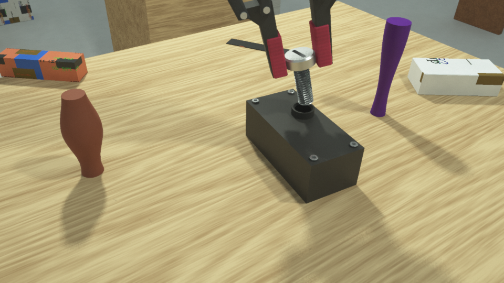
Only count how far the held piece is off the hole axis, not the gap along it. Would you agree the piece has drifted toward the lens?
No

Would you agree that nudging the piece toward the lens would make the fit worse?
No

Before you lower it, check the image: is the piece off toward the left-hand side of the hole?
No

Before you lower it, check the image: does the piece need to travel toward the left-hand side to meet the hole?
Yes

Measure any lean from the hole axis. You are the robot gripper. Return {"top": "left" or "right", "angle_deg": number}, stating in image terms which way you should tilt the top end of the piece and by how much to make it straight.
{"top": "right", "angle_deg": 13}

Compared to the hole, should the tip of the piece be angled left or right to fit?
Left.
